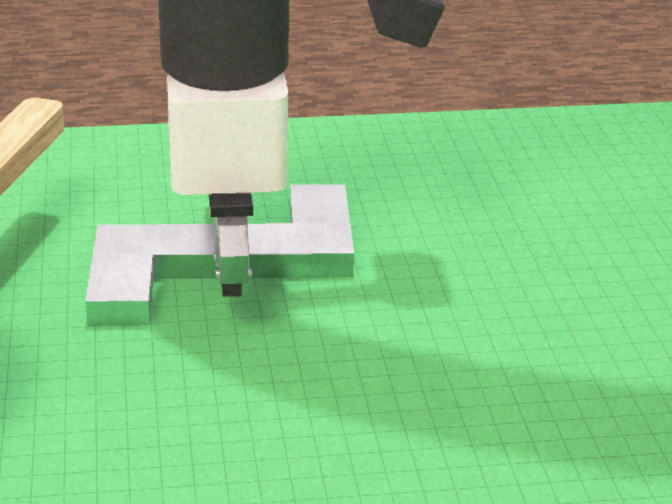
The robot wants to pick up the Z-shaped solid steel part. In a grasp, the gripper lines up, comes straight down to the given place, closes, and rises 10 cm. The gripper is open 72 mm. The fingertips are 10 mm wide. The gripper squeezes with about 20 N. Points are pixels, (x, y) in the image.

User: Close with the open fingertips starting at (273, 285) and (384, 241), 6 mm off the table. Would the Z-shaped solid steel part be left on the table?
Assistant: Yes.
